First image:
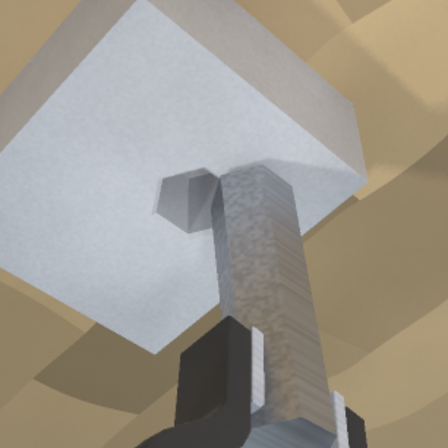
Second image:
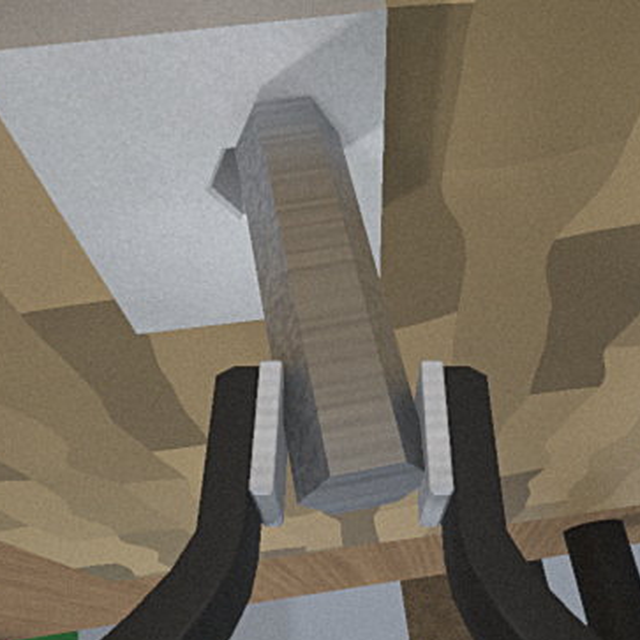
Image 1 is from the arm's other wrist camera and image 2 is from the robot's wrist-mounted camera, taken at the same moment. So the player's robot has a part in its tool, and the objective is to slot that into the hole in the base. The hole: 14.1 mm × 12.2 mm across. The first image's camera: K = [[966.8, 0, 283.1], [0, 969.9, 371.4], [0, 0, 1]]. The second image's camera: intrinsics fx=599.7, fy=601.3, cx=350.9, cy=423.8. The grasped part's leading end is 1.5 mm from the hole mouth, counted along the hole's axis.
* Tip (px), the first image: [251, 197]
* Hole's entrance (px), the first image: [195, 204]
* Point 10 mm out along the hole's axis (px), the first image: [195, 244]
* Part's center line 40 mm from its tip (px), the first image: [278, 392]
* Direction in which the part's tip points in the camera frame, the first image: [-0.12, -0.78, 0.61]
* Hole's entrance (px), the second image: [259, 184]
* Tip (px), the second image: [287, 140]
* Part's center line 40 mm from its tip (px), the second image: [348, 409]
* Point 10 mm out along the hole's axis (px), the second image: [264, 238]
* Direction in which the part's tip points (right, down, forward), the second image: [-0.20, -0.89, 0.41]
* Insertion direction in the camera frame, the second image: [-0.12, -0.90, 0.41]
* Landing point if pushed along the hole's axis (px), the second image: [286, 132]
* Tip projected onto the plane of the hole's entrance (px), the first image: [250, 191]

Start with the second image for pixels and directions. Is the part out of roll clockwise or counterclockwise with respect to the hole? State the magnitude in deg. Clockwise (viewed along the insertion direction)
Clockwise, 2°

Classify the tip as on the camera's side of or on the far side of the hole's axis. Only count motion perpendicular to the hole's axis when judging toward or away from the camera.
Camera's side

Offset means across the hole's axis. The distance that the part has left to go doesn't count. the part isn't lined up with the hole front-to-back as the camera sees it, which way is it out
forward, toward the camera

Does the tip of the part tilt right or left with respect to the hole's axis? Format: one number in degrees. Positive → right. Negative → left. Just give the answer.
-5

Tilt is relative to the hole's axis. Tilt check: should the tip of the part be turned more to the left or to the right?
right

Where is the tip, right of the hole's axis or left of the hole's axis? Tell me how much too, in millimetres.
Right, 4.3 mm

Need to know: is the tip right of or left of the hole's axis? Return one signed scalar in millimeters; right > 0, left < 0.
4.3

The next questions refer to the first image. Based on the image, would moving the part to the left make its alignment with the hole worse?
No
